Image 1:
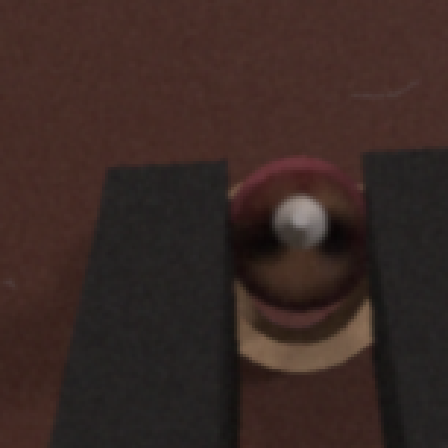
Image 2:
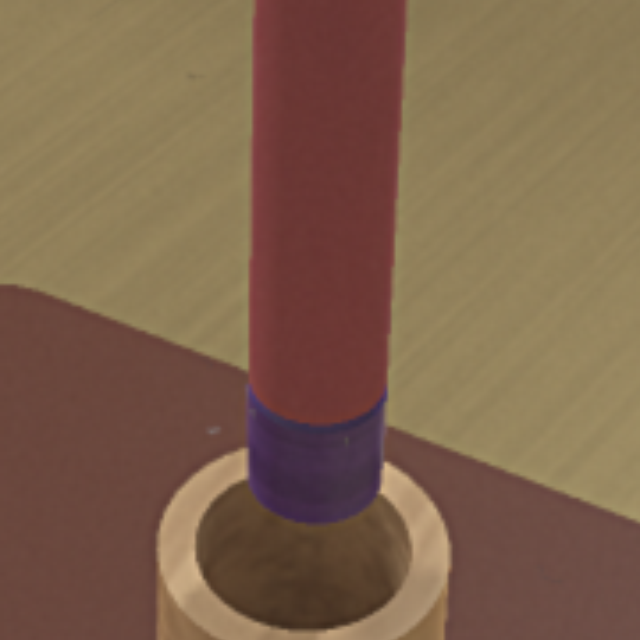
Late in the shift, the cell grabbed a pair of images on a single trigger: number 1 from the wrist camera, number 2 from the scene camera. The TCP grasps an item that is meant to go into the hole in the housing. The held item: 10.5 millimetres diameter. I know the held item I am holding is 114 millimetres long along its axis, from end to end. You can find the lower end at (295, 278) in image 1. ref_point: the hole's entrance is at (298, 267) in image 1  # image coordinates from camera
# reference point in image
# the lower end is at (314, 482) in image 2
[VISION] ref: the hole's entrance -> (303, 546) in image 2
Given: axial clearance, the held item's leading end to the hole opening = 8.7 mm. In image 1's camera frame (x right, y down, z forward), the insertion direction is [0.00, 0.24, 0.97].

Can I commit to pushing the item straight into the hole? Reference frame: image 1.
Yes. It's lined up and straight, so guide it straight in.
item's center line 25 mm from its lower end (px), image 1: (296, 270)
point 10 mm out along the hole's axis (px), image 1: (299, 263)
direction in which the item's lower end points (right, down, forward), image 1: [0.00, 0.24, 0.97]
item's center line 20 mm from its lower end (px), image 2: (320, 288)
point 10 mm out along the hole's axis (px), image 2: (306, 456)
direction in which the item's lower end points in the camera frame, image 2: [0.00, 0.84, 0.55]
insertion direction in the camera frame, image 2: [0.00, 0.84, 0.55]
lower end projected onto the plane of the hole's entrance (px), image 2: (311, 561)
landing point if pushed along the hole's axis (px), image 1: (295, 281)
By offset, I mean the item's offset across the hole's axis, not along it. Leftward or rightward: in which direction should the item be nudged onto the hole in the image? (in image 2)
Leftward
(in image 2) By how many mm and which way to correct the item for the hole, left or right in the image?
0.7 mm left
